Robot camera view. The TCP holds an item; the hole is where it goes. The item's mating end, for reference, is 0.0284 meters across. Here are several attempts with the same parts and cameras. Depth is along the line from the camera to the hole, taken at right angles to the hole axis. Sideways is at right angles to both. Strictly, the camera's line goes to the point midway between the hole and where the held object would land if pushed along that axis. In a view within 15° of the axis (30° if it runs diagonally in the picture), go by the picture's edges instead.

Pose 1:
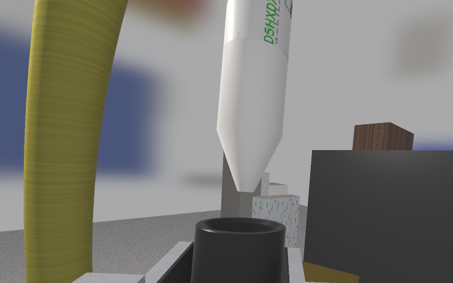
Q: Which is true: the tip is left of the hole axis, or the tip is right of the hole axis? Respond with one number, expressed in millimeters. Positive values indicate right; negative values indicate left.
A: 0

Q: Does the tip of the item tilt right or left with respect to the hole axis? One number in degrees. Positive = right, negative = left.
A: 0

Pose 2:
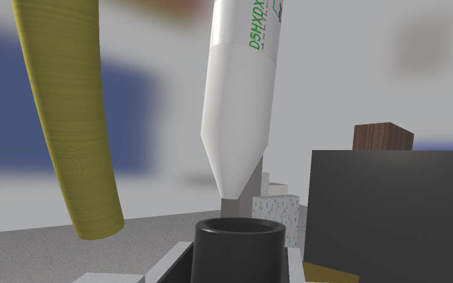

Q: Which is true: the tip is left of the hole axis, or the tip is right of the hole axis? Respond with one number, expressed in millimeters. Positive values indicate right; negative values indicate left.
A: -7

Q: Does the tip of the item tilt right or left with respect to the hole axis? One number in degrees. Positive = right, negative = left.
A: -1

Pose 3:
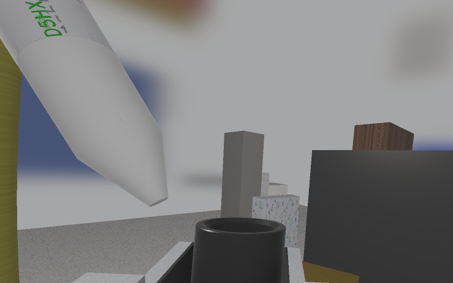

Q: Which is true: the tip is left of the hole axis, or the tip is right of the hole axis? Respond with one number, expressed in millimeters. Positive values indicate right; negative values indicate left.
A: -33

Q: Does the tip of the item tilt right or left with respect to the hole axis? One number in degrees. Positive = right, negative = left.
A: 33

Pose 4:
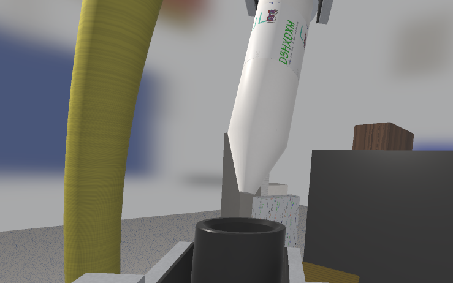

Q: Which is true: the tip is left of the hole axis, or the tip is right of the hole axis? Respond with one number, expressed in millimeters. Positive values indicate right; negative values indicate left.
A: 1

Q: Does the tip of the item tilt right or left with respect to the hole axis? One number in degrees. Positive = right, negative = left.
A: -7

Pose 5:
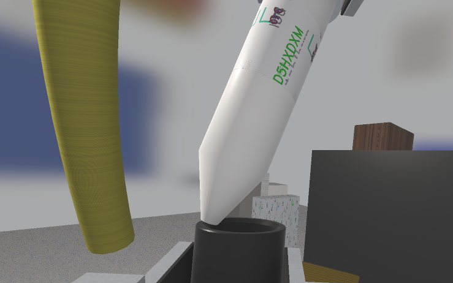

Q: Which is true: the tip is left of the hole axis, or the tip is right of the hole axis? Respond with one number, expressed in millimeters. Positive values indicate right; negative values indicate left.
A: -14

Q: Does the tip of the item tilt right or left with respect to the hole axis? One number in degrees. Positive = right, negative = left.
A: -17

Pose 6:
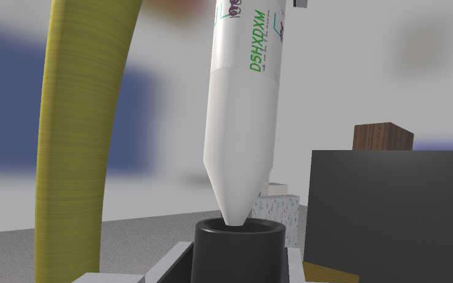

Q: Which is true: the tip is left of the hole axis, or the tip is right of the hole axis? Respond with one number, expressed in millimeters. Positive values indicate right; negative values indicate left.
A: -4

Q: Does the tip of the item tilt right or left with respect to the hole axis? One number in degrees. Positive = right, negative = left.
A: 0

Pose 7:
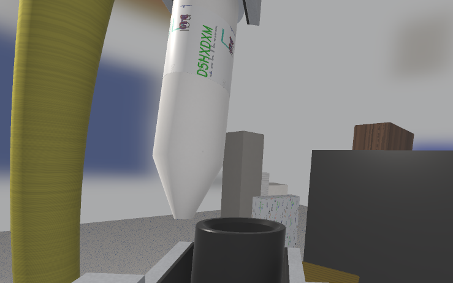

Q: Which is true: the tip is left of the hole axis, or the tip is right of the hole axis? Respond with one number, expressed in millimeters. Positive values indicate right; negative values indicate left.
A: -25

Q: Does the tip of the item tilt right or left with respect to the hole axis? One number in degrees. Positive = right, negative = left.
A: -1
